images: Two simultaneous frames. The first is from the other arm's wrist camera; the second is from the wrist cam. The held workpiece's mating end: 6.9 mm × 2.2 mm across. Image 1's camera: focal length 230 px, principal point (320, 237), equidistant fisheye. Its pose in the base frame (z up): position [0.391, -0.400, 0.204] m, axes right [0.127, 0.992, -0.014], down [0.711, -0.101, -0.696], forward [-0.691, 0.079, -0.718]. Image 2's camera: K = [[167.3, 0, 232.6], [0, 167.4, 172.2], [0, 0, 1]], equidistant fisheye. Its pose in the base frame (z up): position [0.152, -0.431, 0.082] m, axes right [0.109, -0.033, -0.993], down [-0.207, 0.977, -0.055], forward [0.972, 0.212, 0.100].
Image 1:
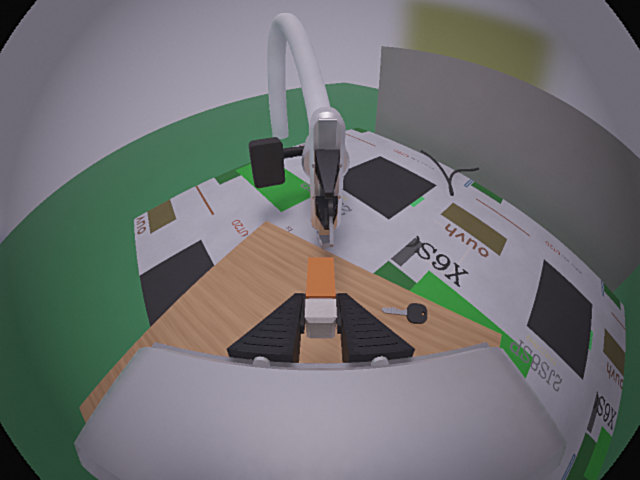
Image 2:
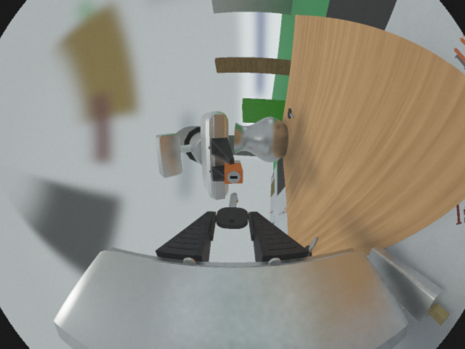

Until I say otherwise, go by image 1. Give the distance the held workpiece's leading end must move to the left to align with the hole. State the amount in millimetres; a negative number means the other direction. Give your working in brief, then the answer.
Tip at (331, 245), hole at (320, 269)
Gap along the axis ≈ 22.0 mm
Pushed straight in, it lands at (333, 269)
Its miss has a component of 12.5 px to the right
Scale that way ≈ 1.74 px/mm
Offset = 12.5 / 1.74 = 7.2 mm
Answer: 7.2
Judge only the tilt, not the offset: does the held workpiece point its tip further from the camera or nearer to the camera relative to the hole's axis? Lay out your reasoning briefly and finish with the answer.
Tip at (331, 245)
30 mm back along its center line: (330, 216)
If it were straight, that would be at (330, 220)
The difference has a component of 3.3 px nearer to the camera
At about 1.13 px/mm, that's 3.3 / 1.13 = 2.9 mm
Its rear end leans asin(2.9 / 30) = 6° that way, so its tip points further from the camera
Answer: Further
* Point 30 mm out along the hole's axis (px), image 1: (320, 237)
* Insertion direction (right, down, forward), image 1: [0.00, 0.60, -0.80]
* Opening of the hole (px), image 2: (233, 177)
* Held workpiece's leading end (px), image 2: (234, 193)
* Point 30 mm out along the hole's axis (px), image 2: (235, 190)
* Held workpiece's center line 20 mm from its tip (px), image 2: (233, 205)
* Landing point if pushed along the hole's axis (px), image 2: (233, 184)
